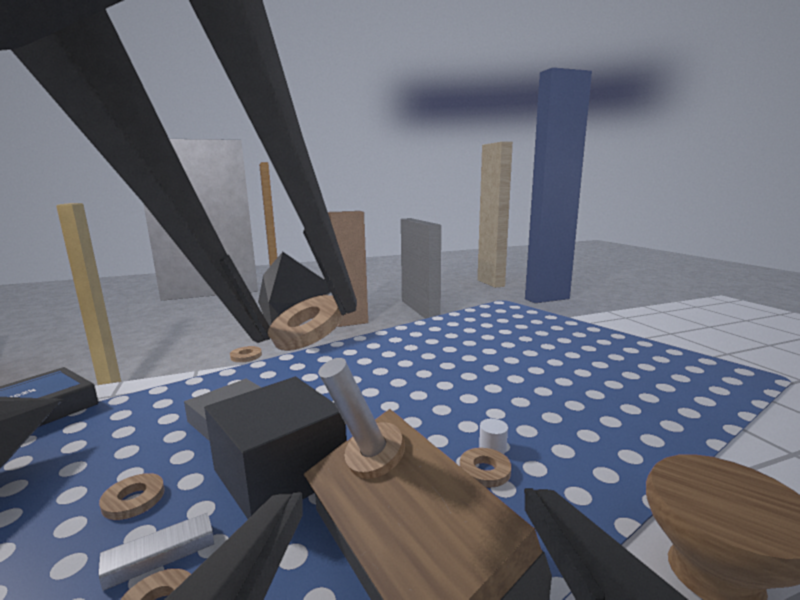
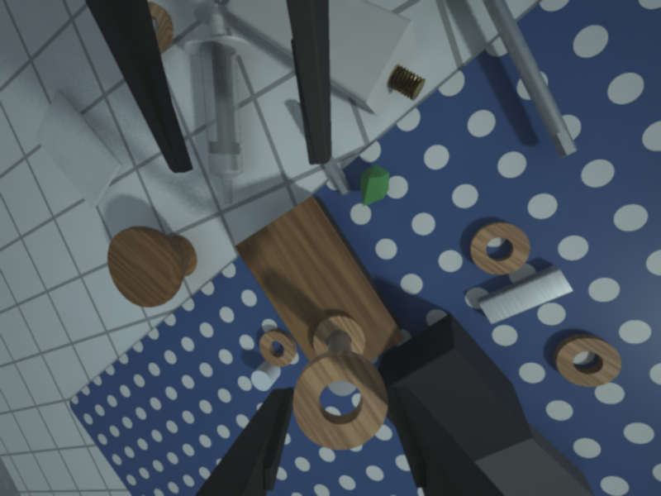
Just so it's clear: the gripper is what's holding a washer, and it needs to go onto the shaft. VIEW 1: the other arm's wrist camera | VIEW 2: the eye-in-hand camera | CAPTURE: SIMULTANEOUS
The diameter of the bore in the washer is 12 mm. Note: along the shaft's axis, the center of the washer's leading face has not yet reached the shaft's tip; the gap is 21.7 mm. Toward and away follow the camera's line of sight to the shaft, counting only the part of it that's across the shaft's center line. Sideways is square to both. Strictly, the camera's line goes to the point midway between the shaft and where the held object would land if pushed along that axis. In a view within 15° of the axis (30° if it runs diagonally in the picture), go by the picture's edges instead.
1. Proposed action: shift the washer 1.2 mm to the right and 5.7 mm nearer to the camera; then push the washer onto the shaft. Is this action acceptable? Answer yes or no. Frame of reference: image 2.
No. That move goes the wrong way. Shift the washer 1.2 mm to the right and 5.7 mm further from the camera. Then guide it straight on.
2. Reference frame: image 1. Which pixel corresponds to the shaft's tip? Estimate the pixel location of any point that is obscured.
(332, 367)
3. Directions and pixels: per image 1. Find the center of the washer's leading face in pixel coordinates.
(309, 327)
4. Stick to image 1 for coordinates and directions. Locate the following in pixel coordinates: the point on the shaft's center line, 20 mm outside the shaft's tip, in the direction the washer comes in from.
(309, 324)
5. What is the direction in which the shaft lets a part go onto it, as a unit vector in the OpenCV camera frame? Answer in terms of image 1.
[0.33, 0.83, 0.44]
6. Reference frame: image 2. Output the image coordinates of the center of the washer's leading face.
(339, 394)
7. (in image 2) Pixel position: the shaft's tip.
(342, 380)
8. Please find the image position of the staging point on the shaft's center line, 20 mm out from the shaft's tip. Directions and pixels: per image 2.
(345, 410)
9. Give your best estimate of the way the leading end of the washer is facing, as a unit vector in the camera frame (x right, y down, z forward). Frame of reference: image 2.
[-0.02, -0.01, 1.00]
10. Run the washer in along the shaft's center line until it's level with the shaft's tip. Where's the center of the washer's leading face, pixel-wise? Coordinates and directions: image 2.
(337, 364)
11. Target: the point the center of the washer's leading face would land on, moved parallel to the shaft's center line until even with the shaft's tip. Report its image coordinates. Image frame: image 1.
(334, 375)
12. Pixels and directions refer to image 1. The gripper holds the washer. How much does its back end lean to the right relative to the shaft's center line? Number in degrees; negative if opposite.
-1
